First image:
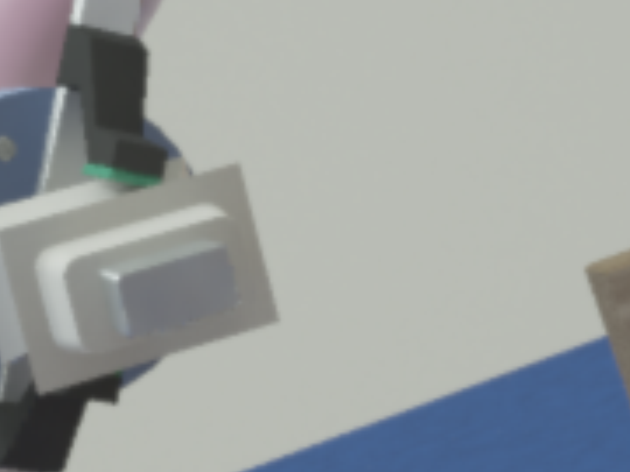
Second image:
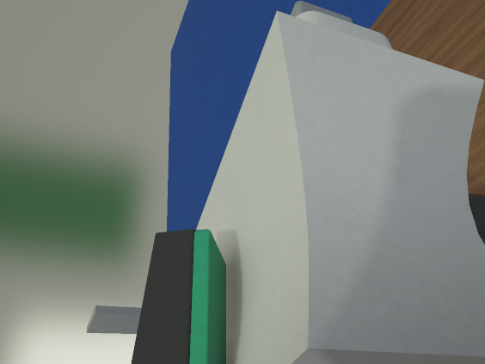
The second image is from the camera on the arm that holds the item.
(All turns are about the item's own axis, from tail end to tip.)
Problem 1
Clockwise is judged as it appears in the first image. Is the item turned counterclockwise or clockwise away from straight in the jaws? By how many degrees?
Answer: 26° counterclockwise
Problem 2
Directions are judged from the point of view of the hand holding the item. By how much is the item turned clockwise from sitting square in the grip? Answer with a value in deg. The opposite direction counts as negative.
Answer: 26
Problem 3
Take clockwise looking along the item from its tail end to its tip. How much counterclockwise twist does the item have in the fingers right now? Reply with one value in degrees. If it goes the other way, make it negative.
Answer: -26
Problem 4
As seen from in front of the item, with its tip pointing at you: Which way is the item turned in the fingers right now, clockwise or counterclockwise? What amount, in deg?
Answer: 26° counterclockwise
